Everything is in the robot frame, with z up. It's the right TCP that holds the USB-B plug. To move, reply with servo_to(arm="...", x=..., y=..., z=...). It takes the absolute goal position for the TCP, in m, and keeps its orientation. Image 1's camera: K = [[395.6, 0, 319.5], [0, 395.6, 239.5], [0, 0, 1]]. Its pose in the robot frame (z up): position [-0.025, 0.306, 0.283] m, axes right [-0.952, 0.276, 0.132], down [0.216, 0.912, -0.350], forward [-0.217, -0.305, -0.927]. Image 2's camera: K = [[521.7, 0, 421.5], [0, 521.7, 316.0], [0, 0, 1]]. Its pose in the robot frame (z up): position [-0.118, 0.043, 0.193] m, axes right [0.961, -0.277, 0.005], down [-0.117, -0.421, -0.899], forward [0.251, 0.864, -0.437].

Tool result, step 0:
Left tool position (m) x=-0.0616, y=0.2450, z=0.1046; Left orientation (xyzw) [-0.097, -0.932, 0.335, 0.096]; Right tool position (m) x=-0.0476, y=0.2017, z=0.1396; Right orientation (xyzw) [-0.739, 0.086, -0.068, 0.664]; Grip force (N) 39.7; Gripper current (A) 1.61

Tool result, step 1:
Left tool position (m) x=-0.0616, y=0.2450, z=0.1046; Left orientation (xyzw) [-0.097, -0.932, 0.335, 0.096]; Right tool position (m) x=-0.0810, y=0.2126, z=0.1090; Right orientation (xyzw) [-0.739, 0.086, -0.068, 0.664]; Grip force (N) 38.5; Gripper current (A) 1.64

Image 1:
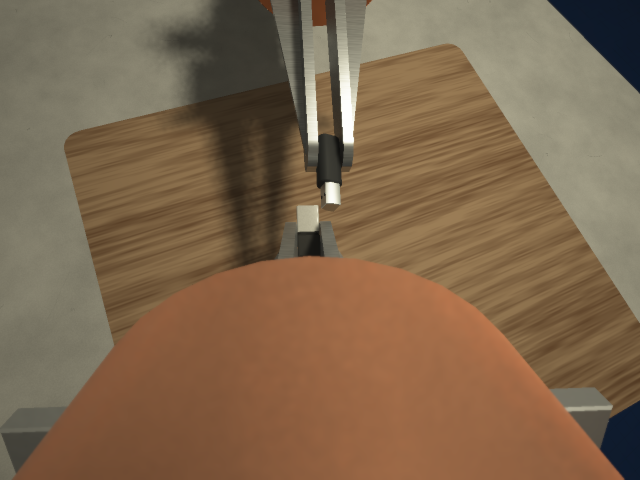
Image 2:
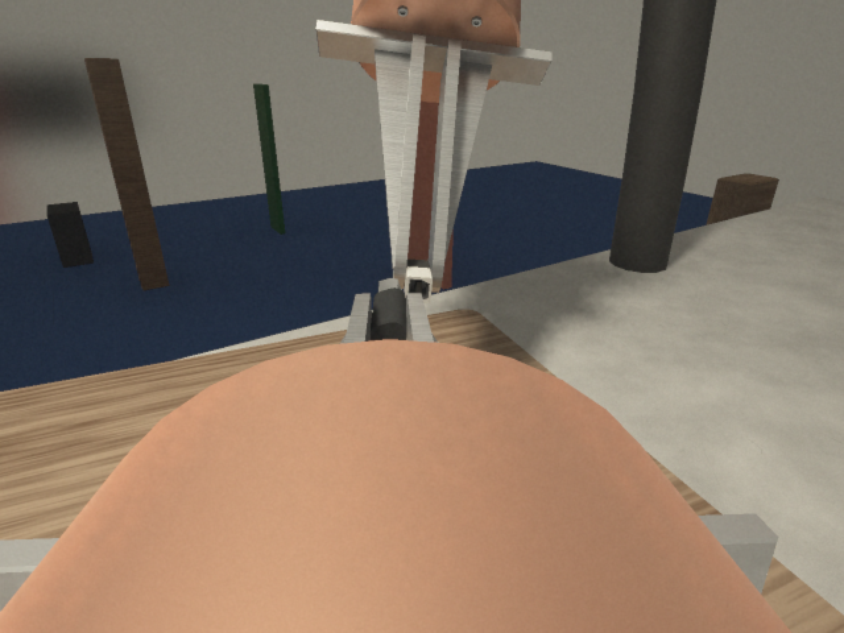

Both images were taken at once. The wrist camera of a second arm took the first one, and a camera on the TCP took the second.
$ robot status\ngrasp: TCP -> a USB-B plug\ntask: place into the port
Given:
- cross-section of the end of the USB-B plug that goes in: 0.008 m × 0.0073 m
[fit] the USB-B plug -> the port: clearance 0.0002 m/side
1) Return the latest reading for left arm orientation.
[-0.097, -0.932, 0.335, 0.096]
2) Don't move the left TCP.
servo_to(arm="left", x=-0.0616, y=0.2450, z=0.1046)
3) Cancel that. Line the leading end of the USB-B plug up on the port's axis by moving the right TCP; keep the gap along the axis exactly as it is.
servo_to(arm="right", x=-0.0701, y=0.2100, z=0.1072)
